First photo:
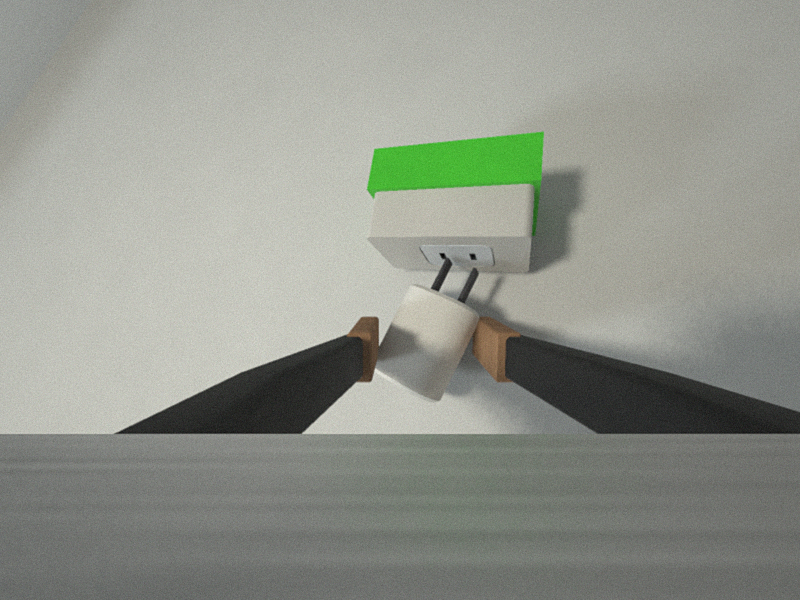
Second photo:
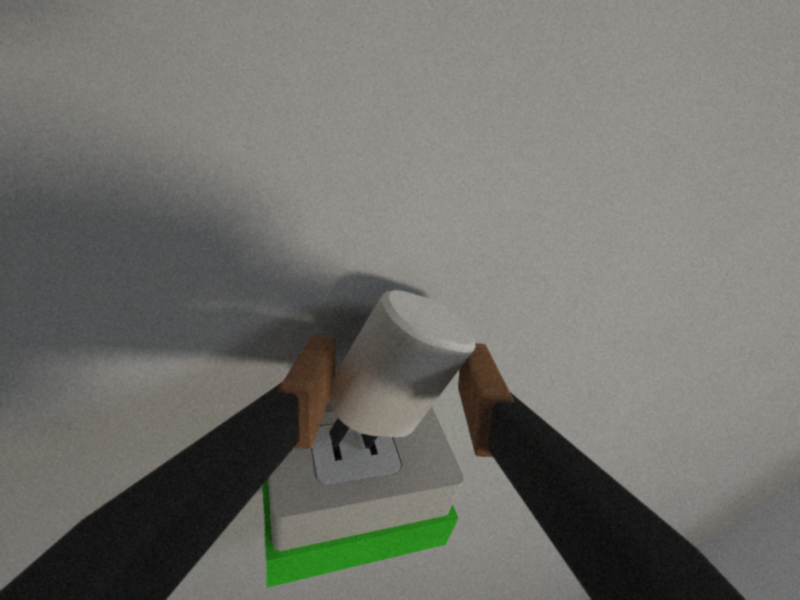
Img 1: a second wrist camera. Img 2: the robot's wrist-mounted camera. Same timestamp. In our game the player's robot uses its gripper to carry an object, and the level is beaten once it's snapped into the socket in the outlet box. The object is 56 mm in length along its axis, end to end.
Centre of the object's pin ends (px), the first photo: [462, 265]
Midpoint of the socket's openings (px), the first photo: [457, 256]
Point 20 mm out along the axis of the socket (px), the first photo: [452, 301]
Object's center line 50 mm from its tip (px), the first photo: [409, 371]
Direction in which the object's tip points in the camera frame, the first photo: [0.45, -0.89, 0.07]
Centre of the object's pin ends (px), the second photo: [348, 441]
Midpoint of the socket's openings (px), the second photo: [354, 448]
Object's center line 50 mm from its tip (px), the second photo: [422, 331]
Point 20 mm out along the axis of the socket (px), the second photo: [362, 410]
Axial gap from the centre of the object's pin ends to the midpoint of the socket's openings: 3.4 mm
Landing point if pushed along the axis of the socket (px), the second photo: [347, 447]
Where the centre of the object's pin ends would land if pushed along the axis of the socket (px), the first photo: [463, 257]
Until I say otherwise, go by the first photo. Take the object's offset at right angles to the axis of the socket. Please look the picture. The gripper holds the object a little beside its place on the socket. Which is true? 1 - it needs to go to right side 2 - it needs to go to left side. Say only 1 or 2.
2
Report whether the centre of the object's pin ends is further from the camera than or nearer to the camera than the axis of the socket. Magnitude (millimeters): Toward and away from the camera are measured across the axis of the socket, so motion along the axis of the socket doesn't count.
Further, 0.6 mm
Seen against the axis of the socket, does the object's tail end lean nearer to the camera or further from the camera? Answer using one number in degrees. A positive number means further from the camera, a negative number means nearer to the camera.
5
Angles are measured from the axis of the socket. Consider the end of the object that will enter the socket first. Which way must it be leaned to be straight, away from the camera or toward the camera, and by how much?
Away from the camera, 5°
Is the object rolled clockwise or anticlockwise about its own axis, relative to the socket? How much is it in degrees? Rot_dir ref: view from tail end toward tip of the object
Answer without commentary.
Anticlockwise, 3°
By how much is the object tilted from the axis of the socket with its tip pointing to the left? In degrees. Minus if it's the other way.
-20
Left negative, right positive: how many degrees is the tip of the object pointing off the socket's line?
20°
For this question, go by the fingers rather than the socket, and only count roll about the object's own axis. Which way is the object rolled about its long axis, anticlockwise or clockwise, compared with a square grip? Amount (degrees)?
Anticlockwise, 24°
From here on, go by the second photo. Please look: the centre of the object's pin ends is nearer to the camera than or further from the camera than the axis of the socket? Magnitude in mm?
Further, 0.2 mm
